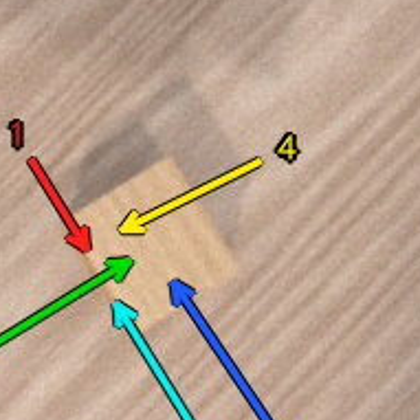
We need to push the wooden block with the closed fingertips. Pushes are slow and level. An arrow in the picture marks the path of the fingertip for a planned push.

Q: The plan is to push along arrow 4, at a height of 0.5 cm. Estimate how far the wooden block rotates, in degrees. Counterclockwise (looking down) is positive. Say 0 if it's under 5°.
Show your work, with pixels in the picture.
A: The push goes from (258, 162) to (122, 229).
In the picture, it goes mostly left.
The center of mass is at (148, 250). Projected to the push's height, it's at (145, 253).
The push's line passes above the center of mass.
Pushing left, above the center of mass, turns it counterclockwise.
Answer: 37
